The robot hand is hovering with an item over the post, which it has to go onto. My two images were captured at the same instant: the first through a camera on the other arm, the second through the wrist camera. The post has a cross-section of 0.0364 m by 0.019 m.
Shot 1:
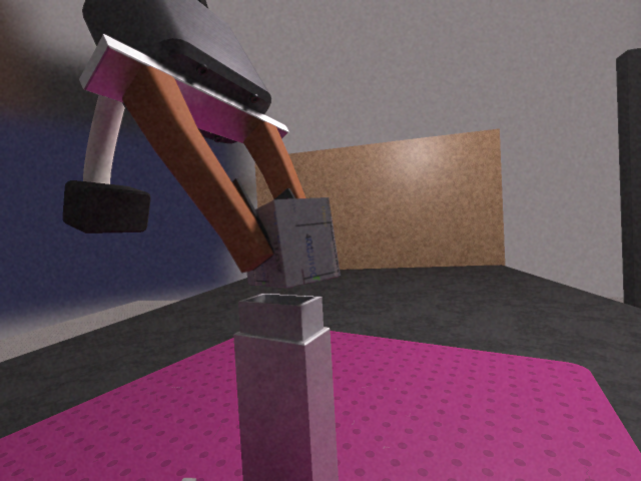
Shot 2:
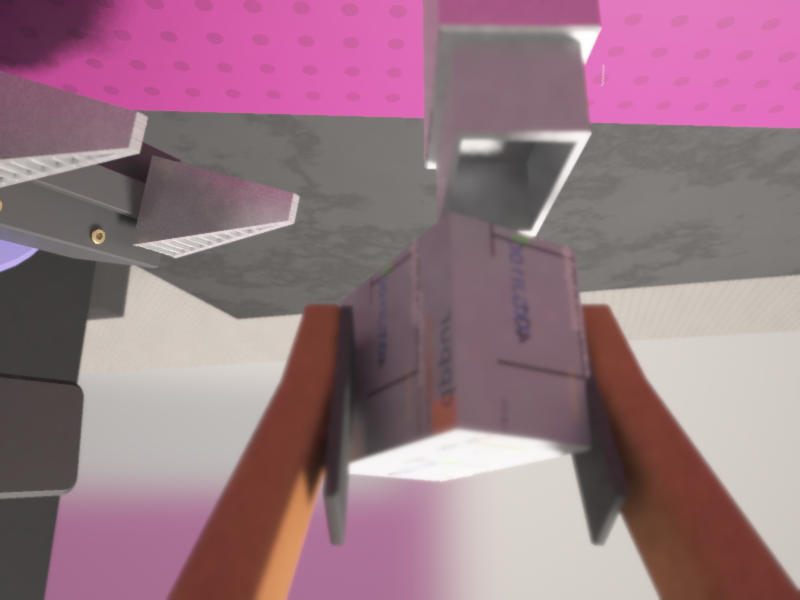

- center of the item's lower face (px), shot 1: (290, 280)
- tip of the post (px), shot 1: (279, 299)
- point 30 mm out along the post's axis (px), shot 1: (276, 237)
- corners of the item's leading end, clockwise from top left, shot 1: (248, 284), (293, 275), (340, 276), (287, 288)
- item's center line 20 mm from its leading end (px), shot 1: (284, 235)
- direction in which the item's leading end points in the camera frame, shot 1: [0.15, 0.99, -0.02]
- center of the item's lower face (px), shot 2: (443, 279)
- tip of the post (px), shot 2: (502, 192)
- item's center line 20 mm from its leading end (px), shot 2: (445, 386)
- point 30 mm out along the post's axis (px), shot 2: (511, 370)
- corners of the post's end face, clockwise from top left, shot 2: (455, 131), (591, 132), (535, 236), (437, 235)
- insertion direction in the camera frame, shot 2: [0.00, -0.95, 0.30]
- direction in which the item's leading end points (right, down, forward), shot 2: [0.01, -0.92, 0.39]
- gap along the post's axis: 10.7 mm
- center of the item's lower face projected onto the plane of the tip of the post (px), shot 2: (442, 225)
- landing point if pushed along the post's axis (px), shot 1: (292, 305)
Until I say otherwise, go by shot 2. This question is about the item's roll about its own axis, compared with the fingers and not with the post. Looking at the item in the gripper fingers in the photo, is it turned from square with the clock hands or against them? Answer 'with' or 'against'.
with
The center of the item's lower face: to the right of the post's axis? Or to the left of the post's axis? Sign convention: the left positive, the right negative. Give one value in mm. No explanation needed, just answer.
10.7
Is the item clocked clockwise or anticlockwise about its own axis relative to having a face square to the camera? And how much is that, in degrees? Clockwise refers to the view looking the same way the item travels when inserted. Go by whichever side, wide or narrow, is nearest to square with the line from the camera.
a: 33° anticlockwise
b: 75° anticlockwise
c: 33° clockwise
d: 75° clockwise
c
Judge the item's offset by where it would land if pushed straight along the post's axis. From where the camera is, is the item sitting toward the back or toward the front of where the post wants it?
back
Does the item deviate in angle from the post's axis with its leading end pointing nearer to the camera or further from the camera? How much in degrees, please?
6° further
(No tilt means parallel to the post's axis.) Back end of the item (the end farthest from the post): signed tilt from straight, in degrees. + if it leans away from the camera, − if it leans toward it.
-6°
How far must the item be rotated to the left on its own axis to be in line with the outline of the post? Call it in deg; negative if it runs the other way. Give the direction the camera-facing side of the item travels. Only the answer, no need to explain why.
28
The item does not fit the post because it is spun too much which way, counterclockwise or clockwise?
clockwise
